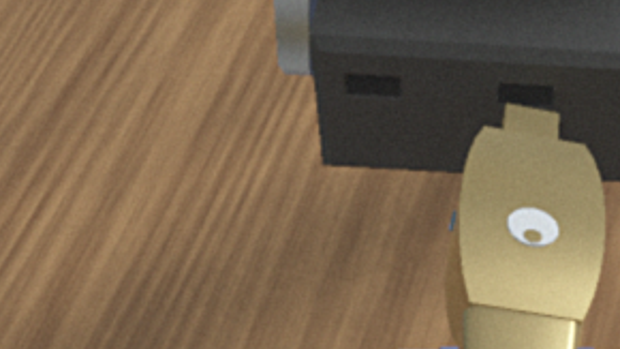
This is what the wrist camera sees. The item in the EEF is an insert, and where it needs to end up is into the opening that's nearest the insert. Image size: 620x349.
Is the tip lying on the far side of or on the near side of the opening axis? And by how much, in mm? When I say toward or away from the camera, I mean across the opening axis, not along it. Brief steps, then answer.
Tip at [530, 116], opening at [526, 95]
Gap along the axis ≈ 3.0 mm
Pushed straight in, it lands at [531, 103]
Its miss has a component of 6.9 px to the far side
Scale that way ≈ 6.45 px/mm
Offset = 6.9 / 6.45 = 1.1 mm
So: Far side, 1.1 mm
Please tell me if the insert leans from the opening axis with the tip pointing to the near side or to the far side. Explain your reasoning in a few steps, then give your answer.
Tip at [530, 116]
30 mm back along its center line: [522, 284]
If it were straight, that would be at [524, 274]
The difference has a component of 10.4 px to the far side
At about 6.45 px/mm, that's 10.4 / 6.45 = 1.6 mm
Its rear end leans asin(1.6 / 30) = 3° that way, so its tip points to the near side
So: Near side
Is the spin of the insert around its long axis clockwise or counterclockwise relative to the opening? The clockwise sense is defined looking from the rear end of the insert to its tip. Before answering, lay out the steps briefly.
Across its tip, its midline runs from [504, 111] to [556, 121]
Matched to the opening, that would run from [503, 114] to [557, 118]
So it's rolled about 9° clockwise
So: Clockwise
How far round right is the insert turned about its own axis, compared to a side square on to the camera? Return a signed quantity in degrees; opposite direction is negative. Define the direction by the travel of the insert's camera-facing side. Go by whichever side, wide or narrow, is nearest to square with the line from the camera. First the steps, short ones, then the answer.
Across its tip, its midline runs from [504, 111] to [556, 121]
Square to the camera, that would run from [503, 115] to [557, 118]
So it's rolled about 9° right
So: 9
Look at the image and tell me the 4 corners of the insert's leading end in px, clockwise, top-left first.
[506, 103], [558, 113], [554, 129], [502, 119]
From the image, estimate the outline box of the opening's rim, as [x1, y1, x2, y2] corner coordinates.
[498, 84, 554, 107]
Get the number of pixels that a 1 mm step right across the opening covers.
7.6
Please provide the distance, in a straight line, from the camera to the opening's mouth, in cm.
16.4 cm
